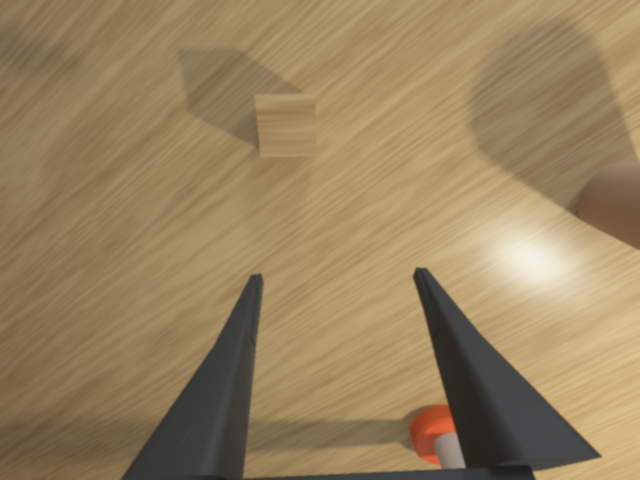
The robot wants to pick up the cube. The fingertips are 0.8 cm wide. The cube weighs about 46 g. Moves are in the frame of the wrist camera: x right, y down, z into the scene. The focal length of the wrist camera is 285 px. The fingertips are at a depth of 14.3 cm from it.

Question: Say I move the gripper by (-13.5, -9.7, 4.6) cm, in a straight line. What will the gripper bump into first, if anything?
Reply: Nothing

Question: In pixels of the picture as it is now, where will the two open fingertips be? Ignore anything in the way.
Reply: (72, 122) and (188, 118)
